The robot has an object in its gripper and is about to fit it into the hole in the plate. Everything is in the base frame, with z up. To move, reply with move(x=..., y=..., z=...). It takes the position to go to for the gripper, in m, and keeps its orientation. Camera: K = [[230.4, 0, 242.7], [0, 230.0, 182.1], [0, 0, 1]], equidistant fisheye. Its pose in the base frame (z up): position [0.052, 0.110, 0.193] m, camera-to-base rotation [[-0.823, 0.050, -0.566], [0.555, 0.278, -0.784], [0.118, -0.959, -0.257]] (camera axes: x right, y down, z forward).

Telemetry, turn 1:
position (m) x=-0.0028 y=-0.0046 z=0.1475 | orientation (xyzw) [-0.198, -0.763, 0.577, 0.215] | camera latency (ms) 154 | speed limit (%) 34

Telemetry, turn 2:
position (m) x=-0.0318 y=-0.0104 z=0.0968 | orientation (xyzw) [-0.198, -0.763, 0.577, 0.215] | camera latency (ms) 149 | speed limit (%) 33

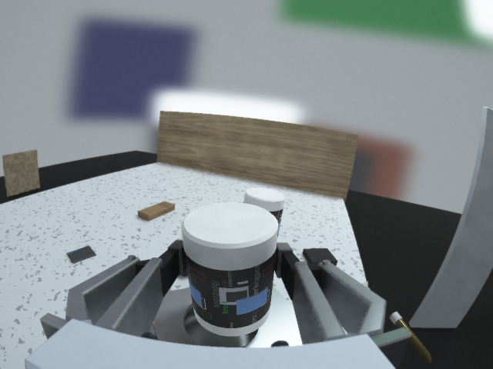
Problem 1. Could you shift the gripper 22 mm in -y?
move(x=-0.0318, y=-0.0324, z=0.0968)

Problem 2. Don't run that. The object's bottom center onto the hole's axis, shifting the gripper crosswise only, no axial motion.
move(x=-0.0235, y=-0.0125, z=0.0968)

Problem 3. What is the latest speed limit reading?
33%
